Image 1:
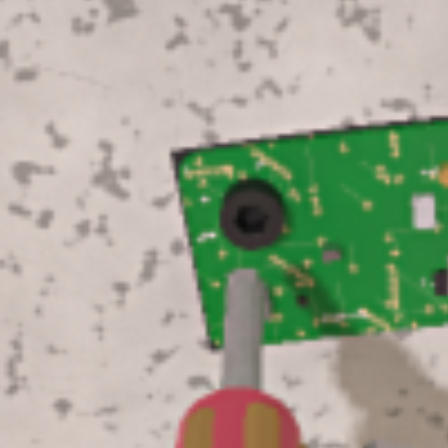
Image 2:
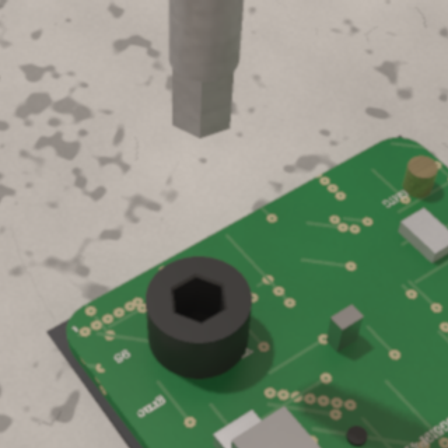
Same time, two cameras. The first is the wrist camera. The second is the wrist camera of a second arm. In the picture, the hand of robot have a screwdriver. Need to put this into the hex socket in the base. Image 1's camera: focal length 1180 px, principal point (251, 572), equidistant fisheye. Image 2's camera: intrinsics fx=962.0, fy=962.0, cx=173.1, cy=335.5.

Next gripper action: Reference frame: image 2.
Turn the screwdriver 10 degrees counterclockwise, as seen from its back end. Then guide it straight in.
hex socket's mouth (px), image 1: (251, 220)
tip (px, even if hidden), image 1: (245, 282)
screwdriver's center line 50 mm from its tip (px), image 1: (241, 376)
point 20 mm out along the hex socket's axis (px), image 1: (248, 248)
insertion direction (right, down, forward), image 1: [0.04, -0.62, 0.78]
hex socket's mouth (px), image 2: (198, 298)
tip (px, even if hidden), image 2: (202, 118)
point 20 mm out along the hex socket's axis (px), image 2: (199, 221)
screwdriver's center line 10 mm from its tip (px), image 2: (204, 58)
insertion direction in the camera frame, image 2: [0.01, 0.55, 0.83]
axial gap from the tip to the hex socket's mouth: 41.5 mm
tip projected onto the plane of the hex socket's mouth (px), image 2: (199, 299)
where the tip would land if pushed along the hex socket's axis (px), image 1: (251, 221)

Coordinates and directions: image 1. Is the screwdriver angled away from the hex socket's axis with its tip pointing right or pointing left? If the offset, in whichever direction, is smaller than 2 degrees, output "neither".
neither

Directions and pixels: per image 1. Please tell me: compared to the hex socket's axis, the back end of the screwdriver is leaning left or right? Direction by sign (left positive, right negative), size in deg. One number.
-1
